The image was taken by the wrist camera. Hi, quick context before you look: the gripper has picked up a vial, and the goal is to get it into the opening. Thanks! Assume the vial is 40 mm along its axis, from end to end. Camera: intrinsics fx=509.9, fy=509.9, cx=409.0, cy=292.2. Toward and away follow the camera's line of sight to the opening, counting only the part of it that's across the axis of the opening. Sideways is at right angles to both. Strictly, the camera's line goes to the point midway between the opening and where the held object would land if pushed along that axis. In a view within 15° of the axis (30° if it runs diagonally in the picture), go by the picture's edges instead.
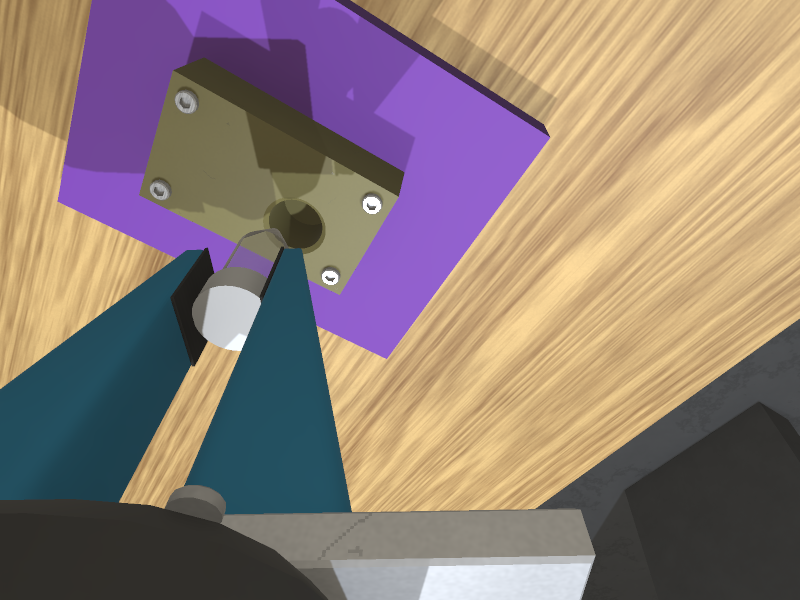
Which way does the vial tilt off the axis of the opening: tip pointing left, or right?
Left
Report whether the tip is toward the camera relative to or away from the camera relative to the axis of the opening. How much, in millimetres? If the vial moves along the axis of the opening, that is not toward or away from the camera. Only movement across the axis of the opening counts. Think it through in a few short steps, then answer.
Tip at [274, 233], opening at [294, 226]
Gap along the axis ≈ 11.2 mm
Pushed straight in, it lands at [285, 216]
Its miss has a component of 4.5 px toward the camera
Scale that way ≈ 2.92 px/mm
Offset = 4.5 / 2.92 = 1.5 mm
So: Toward, 1.5 mm
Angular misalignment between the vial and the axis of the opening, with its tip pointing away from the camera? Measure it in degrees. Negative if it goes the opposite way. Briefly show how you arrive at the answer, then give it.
Tip at [274, 233]
30 mm back along its center line: [245, 292]
If it were straight, that would be at [234, 294]
The difference has a component of 7.2 px toward the camera
At about 3.44 px/mm, that's 7.2 / 3.44 = 2.1 mm
Its tail end leans asin(2.1 / 30) = 4° that way, so its tip points away from the camera
So: +4
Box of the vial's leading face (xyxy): [267, 228, 280, 239]
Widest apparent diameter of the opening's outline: 56 px
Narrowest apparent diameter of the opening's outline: 46 px
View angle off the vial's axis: 29 degrees
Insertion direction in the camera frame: [0.08, -0.55, 0.83]
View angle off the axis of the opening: 31 degrees
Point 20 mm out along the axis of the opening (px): [274, 260]
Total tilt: 5 degrees
